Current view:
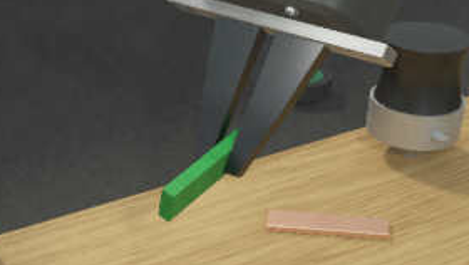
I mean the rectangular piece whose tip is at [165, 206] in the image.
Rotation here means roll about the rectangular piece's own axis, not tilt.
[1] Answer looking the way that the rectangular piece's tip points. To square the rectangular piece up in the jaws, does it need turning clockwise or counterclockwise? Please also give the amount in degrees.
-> 17.6 deg clockwise

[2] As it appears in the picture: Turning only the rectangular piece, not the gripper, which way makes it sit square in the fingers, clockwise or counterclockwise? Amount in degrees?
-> 17.6 deg counterclockwise

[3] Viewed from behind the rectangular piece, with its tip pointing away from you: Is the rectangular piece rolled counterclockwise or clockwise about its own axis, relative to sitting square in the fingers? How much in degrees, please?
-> 17.6 deg counterclockwise

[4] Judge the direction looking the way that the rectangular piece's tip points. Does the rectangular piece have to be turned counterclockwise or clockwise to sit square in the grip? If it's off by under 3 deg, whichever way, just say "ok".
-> clockwise
